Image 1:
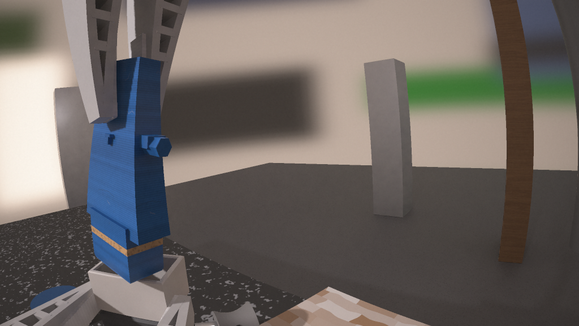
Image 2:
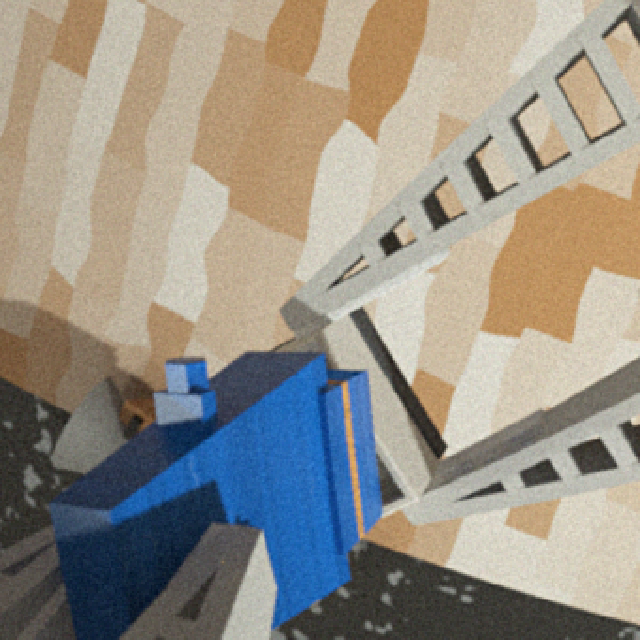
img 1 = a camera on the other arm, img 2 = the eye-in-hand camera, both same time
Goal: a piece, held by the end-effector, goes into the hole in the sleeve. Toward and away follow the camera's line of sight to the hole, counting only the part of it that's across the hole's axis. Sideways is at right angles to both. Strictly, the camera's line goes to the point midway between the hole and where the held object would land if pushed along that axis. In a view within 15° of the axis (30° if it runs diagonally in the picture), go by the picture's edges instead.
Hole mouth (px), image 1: [136, 263]
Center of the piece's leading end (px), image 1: [127, 263]
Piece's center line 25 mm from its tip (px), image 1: [123, 186]
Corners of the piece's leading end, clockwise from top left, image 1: [96, 256], [125, 247], [162, 270], [130, 283]
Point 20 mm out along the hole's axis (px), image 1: [126, 205]
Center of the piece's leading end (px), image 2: [334, 440]
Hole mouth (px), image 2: [313, 446]
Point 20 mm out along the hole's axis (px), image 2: [264, 501]
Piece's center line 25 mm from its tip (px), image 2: [260, 493]
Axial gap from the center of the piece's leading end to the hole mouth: 2.3 mm
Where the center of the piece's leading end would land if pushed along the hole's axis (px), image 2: [339, 435]
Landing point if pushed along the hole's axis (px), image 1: [128, 270]

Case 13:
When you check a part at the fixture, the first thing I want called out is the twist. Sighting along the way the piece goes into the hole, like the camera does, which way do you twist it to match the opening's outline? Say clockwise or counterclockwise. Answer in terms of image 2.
counterclockwise

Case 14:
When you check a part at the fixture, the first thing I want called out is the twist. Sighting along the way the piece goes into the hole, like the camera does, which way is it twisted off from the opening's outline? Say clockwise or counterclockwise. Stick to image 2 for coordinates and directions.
clockwise

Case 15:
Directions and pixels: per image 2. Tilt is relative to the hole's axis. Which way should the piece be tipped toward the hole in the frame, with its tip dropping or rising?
rising

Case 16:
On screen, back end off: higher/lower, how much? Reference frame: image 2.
Higher, 5°

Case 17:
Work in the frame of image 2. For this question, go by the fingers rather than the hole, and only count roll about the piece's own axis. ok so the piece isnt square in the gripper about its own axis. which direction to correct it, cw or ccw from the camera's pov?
cw

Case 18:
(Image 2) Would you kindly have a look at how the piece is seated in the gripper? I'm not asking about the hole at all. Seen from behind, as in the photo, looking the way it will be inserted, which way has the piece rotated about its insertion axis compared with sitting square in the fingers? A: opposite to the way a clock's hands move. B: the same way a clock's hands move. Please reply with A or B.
A

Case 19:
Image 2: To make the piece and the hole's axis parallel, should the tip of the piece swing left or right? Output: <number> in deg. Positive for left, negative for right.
3

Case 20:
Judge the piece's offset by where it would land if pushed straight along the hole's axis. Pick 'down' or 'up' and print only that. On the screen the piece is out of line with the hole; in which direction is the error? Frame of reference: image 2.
up

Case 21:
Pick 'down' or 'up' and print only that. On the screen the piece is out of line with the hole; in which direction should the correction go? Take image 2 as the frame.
down

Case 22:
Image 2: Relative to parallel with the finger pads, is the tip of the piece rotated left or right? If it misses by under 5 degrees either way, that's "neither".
neither
